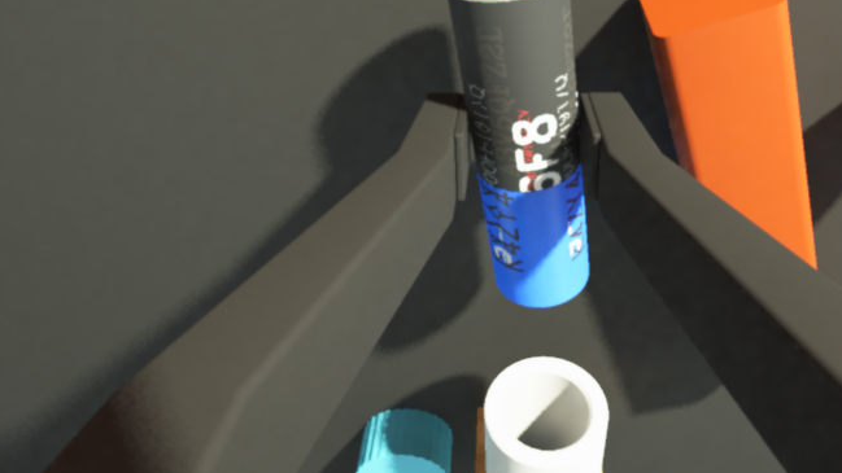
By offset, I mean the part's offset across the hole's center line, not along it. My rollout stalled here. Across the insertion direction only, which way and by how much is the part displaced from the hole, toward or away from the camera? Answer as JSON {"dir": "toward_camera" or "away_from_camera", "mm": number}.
{"dir": "away_from_camera", "mm": 7.6}
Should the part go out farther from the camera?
No
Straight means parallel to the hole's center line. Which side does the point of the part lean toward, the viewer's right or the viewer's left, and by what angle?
The viewer's right, 6.7°
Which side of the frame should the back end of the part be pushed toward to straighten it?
Right
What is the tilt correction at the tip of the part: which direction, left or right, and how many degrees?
Left, 6.7°
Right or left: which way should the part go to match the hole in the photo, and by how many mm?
Right, 2.4 mm
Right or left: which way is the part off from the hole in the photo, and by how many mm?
Left, 2.4 mm
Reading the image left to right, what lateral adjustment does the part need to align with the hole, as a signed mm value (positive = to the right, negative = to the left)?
+2.4 mm
